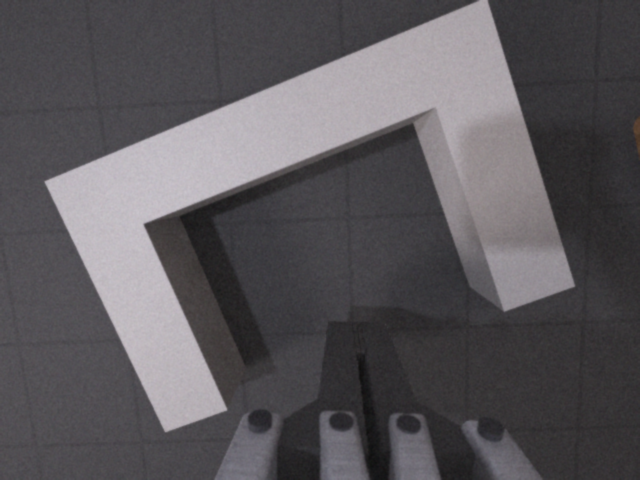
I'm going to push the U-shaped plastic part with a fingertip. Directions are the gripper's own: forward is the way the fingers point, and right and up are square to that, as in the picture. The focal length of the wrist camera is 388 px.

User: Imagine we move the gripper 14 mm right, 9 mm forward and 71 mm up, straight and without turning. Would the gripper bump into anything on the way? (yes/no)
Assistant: yes
